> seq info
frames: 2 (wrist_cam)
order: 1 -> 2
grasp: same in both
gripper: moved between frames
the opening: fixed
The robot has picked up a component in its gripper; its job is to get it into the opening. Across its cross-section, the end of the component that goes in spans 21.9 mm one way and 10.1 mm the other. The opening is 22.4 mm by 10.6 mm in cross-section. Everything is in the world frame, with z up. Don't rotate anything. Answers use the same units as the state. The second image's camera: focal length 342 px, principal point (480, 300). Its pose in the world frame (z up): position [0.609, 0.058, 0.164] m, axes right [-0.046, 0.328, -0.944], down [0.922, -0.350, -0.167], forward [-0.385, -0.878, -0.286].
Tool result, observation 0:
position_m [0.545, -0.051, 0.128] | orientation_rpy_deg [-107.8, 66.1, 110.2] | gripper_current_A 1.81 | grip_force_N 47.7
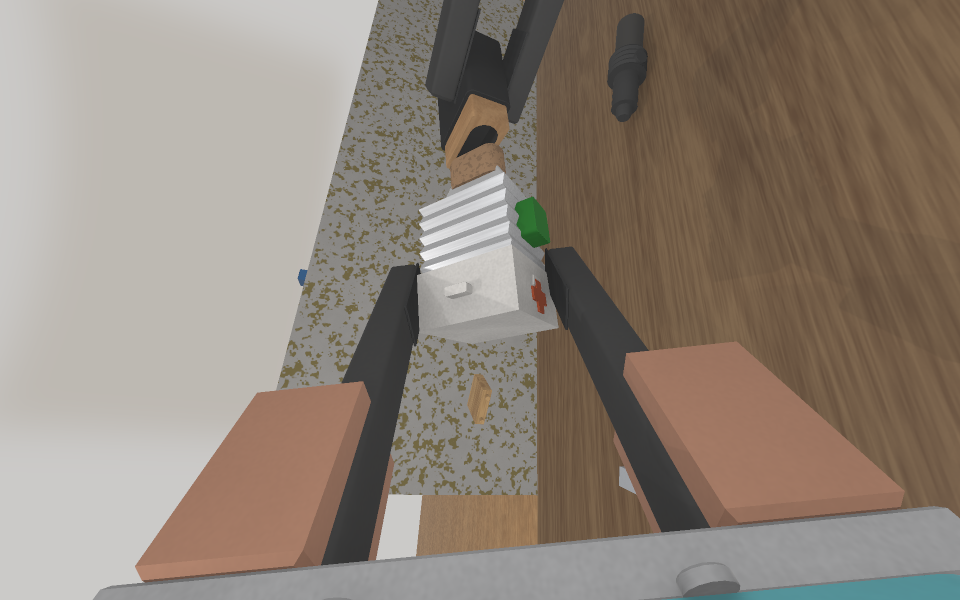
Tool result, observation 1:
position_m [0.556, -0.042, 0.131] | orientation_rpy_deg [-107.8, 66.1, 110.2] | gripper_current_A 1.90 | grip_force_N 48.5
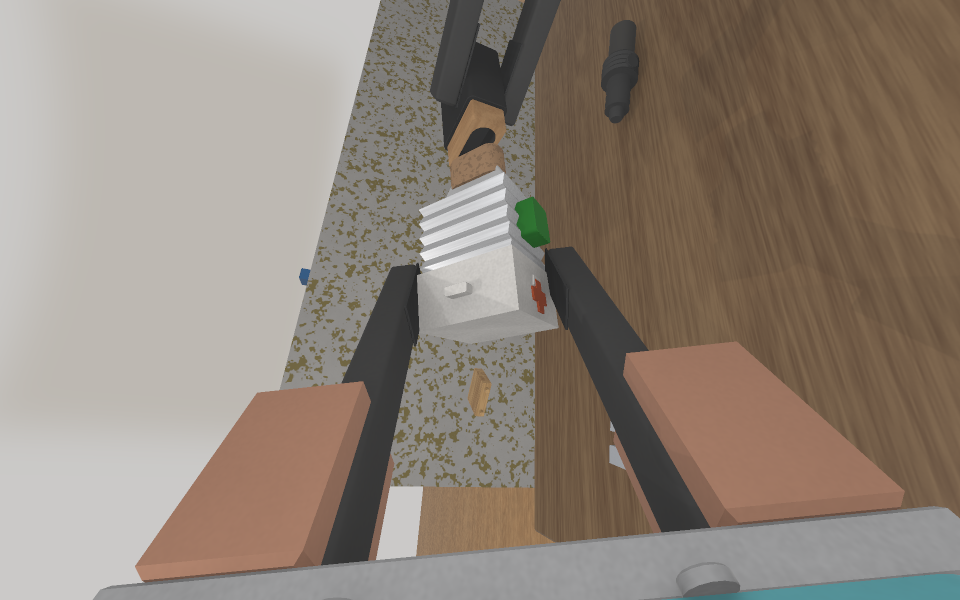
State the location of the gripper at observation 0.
[0.545, -0.051, 0.128]

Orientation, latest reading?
[-107.8, 66.1, 110.2]

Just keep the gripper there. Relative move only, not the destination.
[0.000, 0.000, 0.000]
